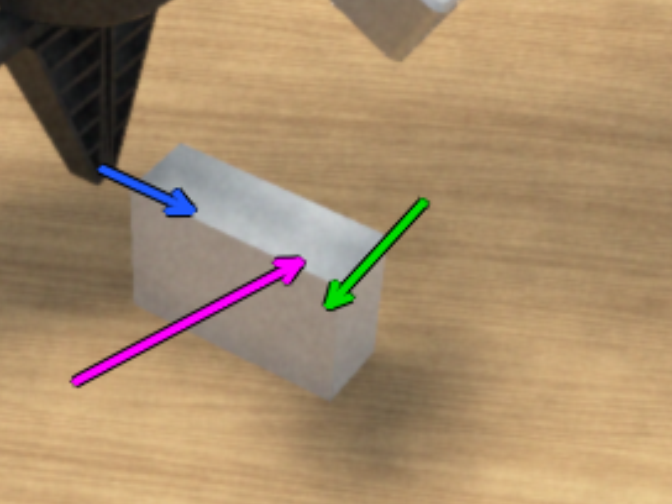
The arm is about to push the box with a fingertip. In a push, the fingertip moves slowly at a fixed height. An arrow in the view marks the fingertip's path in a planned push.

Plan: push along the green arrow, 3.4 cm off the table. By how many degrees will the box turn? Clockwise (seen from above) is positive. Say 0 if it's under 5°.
37
